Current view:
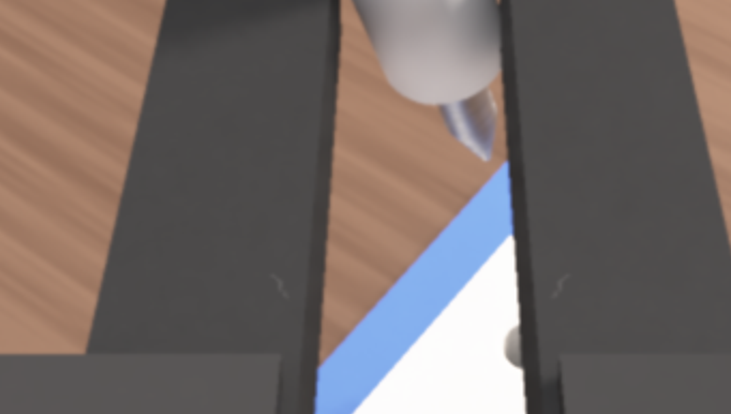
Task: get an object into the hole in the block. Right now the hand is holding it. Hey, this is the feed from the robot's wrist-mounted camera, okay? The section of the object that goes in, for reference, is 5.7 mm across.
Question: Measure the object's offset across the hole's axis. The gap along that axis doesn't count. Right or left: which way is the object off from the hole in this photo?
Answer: It's off to the left.

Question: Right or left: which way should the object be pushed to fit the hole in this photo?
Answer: It should be pushed to the right.

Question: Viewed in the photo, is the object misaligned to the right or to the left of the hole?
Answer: Left

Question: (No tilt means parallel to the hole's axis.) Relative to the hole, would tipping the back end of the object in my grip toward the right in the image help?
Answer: Yes

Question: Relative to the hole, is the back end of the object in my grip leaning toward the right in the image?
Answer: No

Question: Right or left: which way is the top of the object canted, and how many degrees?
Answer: Left, 9 degrees

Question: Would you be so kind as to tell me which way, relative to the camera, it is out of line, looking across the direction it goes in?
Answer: Toward the camera

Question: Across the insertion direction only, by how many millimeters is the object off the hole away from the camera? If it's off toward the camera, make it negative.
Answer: -0.7 mm
